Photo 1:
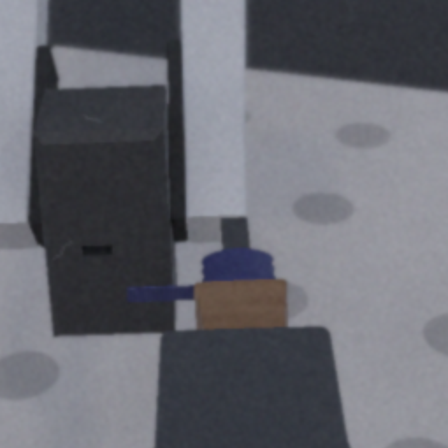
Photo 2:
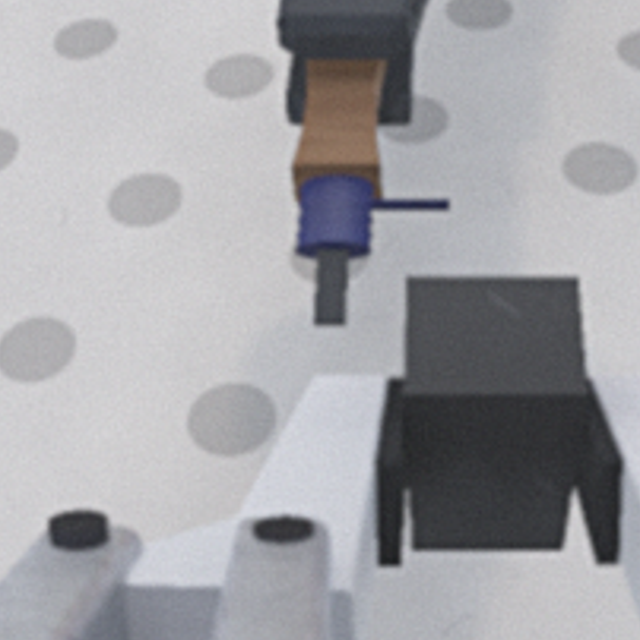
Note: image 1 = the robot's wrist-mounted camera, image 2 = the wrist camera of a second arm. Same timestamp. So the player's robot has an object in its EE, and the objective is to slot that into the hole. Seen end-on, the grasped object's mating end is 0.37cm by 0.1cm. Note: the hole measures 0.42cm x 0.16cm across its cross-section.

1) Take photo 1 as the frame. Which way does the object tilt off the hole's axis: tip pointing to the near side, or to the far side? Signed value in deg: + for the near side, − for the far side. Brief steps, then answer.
If it were straight, the object would be seen about 30° from end-on
It's seen about 28° from end-on
Its rear end leans 30 - 28 = 2° to the near side, so its tip points to the far side
Final answer: -2
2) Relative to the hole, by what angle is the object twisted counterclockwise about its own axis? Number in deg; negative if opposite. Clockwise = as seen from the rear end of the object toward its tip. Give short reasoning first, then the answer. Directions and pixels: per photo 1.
Across its tip, its midline runs from (220, 221) to (247, 220)
Matched to the hole, that would run from (220, 221) to (247, 220)
So it's rolled about 0°
Final answer: 0
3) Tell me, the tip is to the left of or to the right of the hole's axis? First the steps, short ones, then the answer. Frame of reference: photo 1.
Tip at (233, 220), hole at (97, 250)
Gap along the axis ≈ 2.3 mm
Pushed straight in, it lands at (233, 212)
Its miss has a component of 134.2 px right
Scale that way ≈ 7.2 px/mm
Offset = 134.2 / 7.2 = 18.6 mm
Final answer: Right
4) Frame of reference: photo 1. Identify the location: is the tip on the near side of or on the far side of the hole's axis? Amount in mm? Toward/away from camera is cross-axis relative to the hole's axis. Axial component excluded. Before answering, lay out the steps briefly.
Photo 1: tip at (233, 220), hole at (97, 250)
Photo 2: tip at (329, 323), hole at (499, 368)
Let g be the gap along the axis, d the offset away from photo 1's camera, and s the offset to the right in photo 1
s ≈ 18.7 mm
In photo 1 it looks -6.4 mm out along the axis: 0.52 g + 0.85 d - 0.09 s = -6.4
In photo 2 it looks 5.6 mm out along the axis: 0.81 g - 0.58 d - 0.03 s = 5.6
Solving: g = 2.5 mm, d = -7.1 mm
Final answer: Near side, 7.1 mm
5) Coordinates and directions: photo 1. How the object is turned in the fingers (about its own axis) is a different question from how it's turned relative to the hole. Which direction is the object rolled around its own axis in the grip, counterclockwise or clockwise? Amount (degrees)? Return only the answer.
0 degrees
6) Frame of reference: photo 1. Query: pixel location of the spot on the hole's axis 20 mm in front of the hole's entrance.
(85, 335)
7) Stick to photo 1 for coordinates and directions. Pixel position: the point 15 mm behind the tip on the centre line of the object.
(238, 278)
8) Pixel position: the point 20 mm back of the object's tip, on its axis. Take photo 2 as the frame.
(336, 192)
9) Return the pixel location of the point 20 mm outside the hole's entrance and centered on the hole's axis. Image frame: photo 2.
(495, 238)
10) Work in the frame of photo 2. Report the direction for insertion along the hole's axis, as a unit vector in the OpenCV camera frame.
[0.02, 0.76, -0.65]
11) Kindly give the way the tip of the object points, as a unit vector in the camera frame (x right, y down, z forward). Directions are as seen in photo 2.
[0.03, 0.77, -0.63]
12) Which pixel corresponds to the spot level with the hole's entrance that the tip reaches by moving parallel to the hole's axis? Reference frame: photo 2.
(328, 340)
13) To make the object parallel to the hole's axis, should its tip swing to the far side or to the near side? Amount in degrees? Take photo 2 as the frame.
Near side, 1 degree
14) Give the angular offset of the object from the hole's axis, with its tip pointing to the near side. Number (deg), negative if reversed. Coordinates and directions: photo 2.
-1
